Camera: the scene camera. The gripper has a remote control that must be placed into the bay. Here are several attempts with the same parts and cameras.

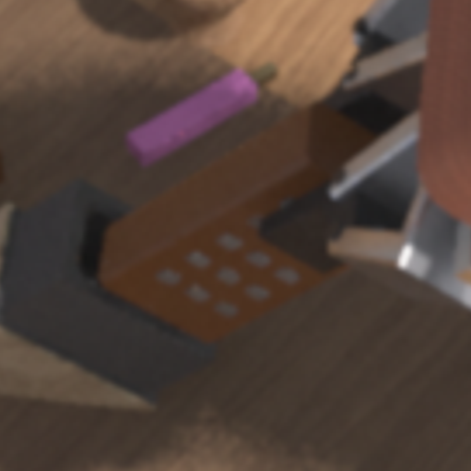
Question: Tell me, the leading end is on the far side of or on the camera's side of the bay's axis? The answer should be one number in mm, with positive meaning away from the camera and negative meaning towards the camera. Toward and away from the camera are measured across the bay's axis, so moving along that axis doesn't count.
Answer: -6.4
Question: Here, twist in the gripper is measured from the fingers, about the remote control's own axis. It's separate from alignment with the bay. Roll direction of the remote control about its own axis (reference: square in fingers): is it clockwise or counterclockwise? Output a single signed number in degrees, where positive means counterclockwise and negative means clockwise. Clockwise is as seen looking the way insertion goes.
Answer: 0
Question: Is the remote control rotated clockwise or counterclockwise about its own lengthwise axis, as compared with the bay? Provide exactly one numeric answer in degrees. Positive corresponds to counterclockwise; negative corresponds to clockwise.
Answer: 0
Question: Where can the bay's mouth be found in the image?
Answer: [147, 269]
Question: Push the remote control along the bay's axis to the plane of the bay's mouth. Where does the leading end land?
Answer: [142, 295]
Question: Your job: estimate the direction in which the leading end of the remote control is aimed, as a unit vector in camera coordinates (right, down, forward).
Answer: [-0.64, 0.45, 0.63]

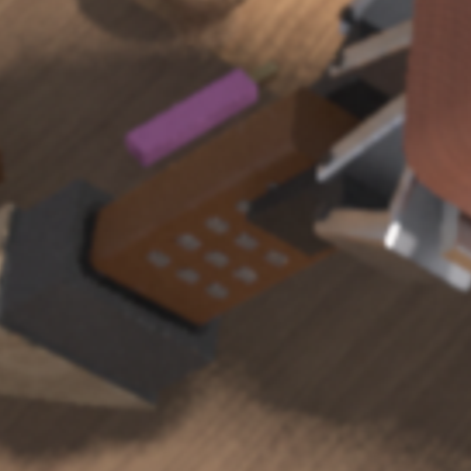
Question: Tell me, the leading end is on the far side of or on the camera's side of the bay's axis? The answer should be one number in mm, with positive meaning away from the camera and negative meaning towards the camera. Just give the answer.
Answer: 0.0
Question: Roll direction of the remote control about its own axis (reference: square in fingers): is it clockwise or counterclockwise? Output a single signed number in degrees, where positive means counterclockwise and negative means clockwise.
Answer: 0
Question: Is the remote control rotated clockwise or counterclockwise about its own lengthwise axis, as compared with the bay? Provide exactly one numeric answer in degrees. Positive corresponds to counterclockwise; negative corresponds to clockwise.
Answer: 0
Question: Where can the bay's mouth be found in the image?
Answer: [147, 269]
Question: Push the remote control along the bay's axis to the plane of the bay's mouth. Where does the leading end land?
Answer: [147, 269]
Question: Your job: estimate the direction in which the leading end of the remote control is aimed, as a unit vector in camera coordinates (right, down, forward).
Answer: [-0.63, 0.44, 0.64]

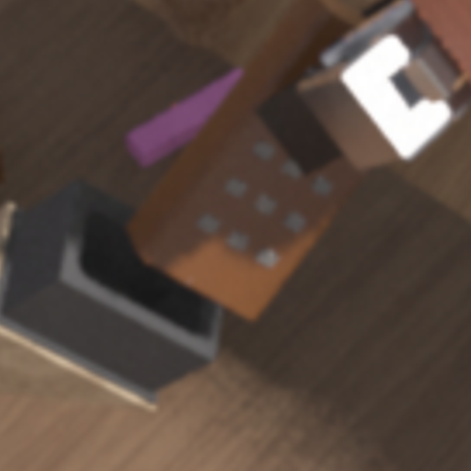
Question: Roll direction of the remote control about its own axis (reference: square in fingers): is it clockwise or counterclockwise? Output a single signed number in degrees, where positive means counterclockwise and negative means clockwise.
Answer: 32
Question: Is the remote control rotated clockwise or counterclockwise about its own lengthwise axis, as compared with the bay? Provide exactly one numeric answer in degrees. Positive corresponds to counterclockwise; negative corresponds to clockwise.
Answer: -2
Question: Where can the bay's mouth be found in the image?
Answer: [147, 269]
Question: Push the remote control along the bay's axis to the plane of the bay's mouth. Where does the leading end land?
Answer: [156, 292]
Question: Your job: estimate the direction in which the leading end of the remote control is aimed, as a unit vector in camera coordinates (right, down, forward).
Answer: [-0.59, 0.79, 0.16]

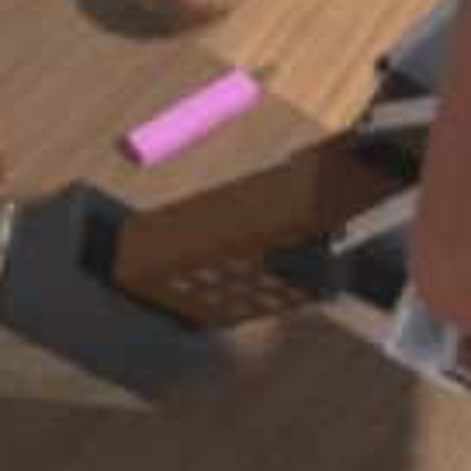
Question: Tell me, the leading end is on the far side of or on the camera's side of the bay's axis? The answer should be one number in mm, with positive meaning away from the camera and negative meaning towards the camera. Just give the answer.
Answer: -4.0
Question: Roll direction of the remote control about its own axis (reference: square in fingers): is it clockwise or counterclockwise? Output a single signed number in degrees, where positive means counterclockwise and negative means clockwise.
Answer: 4
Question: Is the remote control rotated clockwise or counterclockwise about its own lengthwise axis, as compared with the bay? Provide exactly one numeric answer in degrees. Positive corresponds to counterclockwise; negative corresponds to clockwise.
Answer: 5
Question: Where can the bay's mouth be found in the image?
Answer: [147, 269]
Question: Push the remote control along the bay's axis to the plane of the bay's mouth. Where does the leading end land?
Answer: [147, 290]
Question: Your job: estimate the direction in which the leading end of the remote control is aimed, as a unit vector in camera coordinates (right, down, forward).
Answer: [-0.60, 0.29, 0.75]

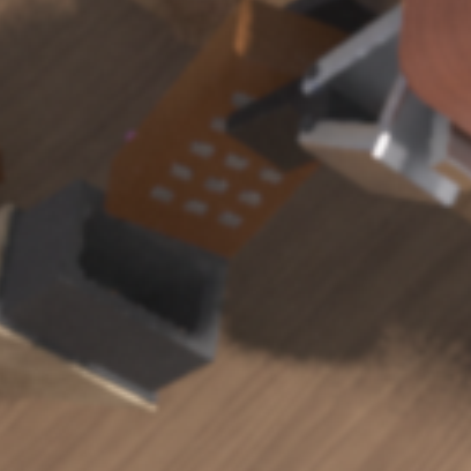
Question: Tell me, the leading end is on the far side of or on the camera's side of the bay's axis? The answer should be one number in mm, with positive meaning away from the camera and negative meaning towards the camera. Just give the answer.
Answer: 10.5
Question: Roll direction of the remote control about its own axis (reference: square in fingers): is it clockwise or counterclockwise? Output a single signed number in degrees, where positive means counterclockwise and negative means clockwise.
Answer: 0
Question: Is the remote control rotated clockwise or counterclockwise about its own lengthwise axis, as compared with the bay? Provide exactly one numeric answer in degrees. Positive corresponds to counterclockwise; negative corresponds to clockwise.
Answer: 0
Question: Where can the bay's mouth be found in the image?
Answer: [147, 269]
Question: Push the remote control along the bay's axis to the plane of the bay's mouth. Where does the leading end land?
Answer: [151, 220]
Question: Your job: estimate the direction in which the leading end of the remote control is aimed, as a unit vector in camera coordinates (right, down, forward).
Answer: [-0.42, 0.55, 0.72]

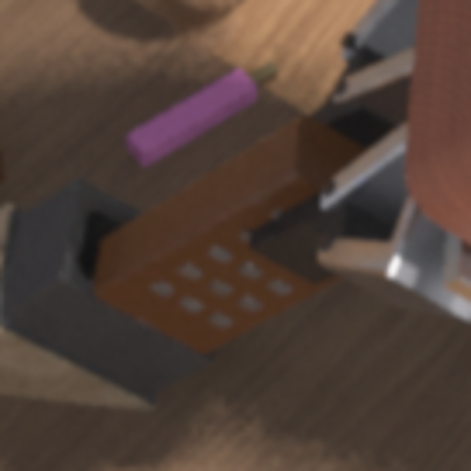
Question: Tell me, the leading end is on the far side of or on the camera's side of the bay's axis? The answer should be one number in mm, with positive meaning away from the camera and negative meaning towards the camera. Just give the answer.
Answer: -3.7
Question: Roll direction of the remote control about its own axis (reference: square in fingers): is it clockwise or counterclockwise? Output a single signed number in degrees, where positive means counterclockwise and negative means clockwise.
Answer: 0
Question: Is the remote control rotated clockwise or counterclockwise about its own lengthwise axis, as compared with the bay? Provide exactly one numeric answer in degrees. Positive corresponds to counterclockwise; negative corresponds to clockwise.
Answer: 0
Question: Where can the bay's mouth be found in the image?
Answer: [147, 269]
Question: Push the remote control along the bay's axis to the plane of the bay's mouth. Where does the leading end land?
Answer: [152, 297]
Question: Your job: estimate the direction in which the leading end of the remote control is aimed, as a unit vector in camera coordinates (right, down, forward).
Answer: [-0.63, 0.45, 0.64]
